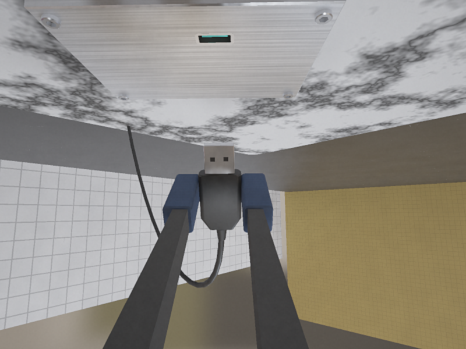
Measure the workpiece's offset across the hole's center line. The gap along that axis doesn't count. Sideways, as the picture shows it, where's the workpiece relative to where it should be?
Too far right
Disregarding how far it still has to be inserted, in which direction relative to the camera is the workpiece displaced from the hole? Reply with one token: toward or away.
away
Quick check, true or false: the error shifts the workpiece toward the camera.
False
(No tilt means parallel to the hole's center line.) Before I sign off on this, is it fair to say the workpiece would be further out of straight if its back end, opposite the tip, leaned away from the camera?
Yes
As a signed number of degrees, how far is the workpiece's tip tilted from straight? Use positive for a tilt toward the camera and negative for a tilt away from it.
+29.5°
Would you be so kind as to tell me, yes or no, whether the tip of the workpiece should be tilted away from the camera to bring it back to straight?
Yes
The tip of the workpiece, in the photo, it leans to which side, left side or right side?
left
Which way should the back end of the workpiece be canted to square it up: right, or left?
It should be canted left.
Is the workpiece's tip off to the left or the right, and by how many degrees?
The left, 1.9°
